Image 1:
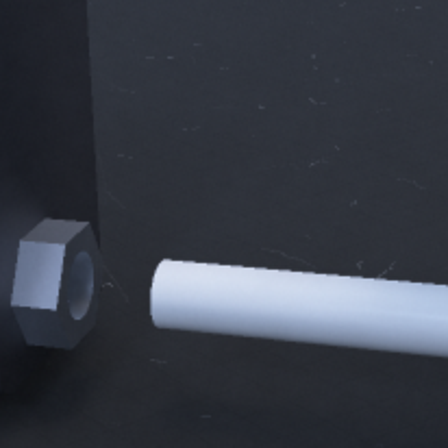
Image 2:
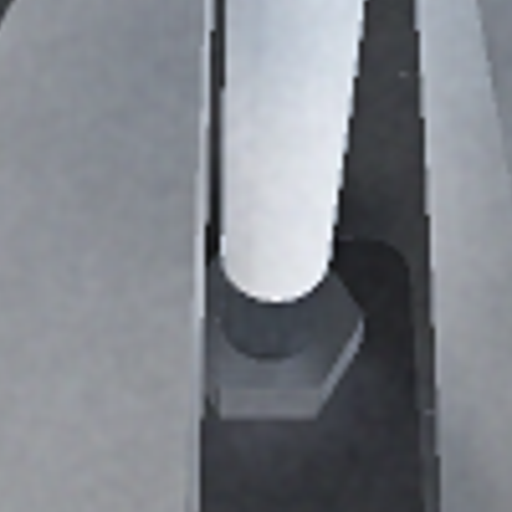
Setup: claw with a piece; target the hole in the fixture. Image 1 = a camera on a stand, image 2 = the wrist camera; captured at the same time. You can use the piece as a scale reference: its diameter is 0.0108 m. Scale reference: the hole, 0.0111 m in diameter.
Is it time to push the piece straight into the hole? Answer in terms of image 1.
Yes. It's lined up and straight, so push it straight in.
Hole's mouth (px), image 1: [80, 285]
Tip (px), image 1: [162, 293]
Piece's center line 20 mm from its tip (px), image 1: [284, 305]
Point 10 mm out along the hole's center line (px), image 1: [139, 291]
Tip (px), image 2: [275, 254]
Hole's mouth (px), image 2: [269, 315]
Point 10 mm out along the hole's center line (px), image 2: [273, 272]
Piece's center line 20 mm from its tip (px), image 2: [283, 145]
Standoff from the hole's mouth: 13.9 mm
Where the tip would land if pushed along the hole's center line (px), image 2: [270, 315]
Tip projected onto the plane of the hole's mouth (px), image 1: [80, 286]
